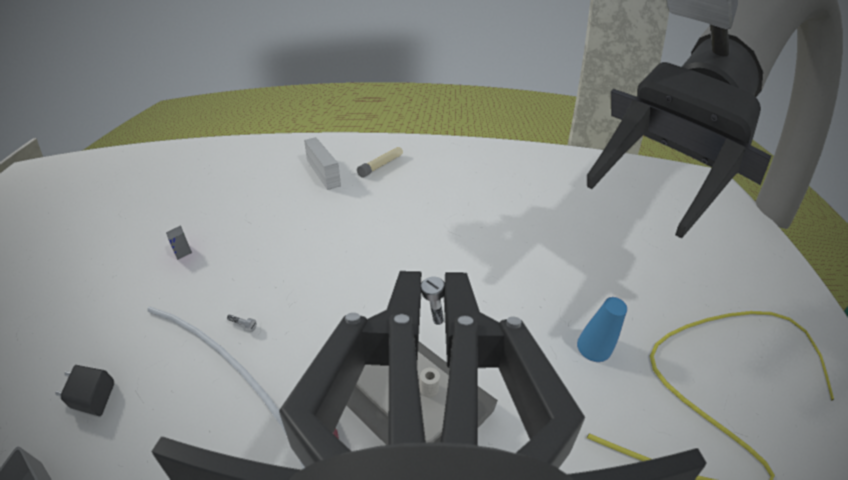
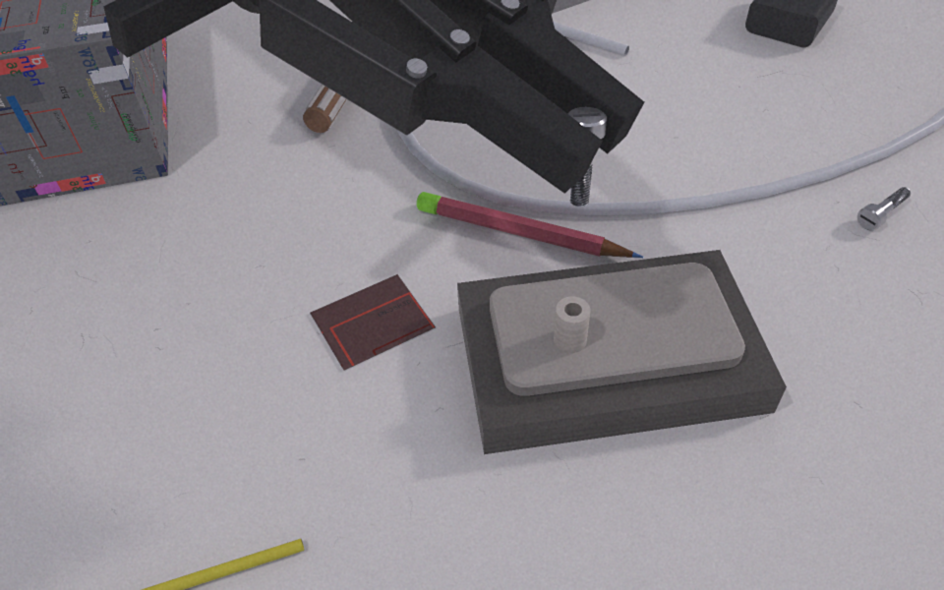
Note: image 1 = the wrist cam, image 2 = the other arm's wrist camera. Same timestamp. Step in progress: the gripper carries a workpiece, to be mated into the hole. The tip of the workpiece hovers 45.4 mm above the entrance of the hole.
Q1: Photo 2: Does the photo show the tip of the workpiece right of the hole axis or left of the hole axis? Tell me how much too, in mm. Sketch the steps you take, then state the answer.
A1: Tip at (579, 202), hole at (573, 309)
Gap along the axis ≈ 45.4 mm
Pushed straight in, it lands at (568, 315)
Its miss has a component of 3.8 px left
Scale that way ≈ 3.37 px/mm
Offset = 3.8 / 3.37 = 1.1 mm
Answer: left, 1.1 mm
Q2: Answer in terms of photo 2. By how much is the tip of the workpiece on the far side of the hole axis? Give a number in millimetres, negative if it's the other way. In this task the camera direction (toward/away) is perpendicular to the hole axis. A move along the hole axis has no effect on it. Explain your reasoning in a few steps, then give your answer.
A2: Photo 2: tip at (579, 202), hole at (573, 309)
Photo 1: tip at (438, 320), hole at (430, 375)
Let g be the gap along the axis, d the offset away from photo 2's camera, and s the offset to the right in photo 2
s ≈ -1.1 mm
In photo 2 it looks 27.5 mm out along the axis: 0.65 g + 0.76 d = 27.5
In photo 1 it looks 24.0 mm out along the axis: 0.52 g - 0.45 d + 0.72 s = 24.0
Solving: g = 45.4 mm, d = -2.6 mm
Answer: -2.6
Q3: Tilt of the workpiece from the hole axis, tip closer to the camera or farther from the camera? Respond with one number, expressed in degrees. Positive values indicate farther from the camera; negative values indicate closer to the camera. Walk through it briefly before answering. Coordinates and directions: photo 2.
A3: If it were straight, the workpiece would be seen about 48° from end-on
It's seen about 57° from end-on
Its top leans 57 - 48 = 9° farther from the camera, so its tip points closer to the camera
Answer: -9
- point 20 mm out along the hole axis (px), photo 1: (431, 354)
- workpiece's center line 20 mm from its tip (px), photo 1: (433, 291)
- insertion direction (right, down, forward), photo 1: [-0.01, 0.79, 0.61]
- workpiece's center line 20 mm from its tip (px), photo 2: (585, 131)
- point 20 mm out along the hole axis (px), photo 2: (577, 263)
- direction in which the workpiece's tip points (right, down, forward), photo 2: [0.01, 0.77, 0.64]
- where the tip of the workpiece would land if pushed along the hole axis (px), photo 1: (434, 375)
